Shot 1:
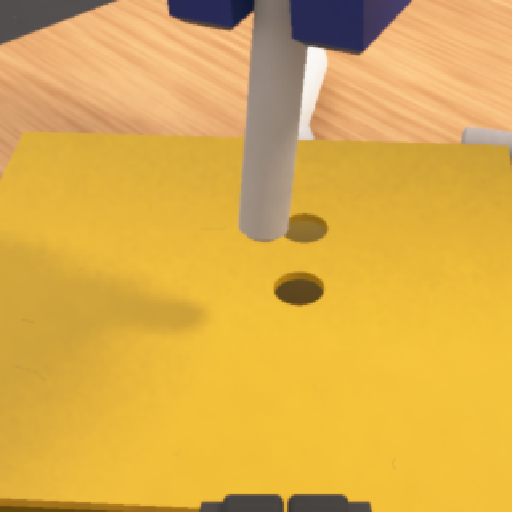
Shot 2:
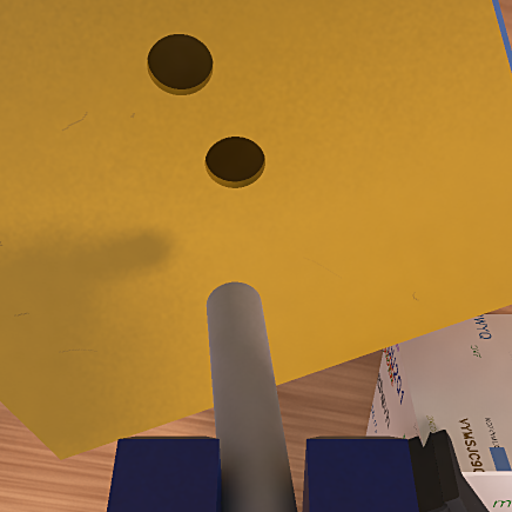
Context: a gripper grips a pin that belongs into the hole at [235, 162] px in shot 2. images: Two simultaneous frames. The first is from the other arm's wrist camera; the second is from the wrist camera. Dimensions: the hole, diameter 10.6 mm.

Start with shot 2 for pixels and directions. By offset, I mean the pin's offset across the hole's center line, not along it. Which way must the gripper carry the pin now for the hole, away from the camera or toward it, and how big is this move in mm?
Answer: Toward the camera, 12.2 mm.
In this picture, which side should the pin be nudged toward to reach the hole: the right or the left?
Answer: It should be nudged toward the right.
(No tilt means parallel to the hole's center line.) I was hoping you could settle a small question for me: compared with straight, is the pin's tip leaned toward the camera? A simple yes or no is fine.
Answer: No
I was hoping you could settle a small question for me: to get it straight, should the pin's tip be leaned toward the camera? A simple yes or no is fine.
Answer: Yes
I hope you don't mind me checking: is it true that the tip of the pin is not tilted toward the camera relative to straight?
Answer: Yes
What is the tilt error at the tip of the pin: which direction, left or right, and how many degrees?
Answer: Left, 3°
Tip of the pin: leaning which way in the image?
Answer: Left
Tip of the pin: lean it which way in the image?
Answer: Right
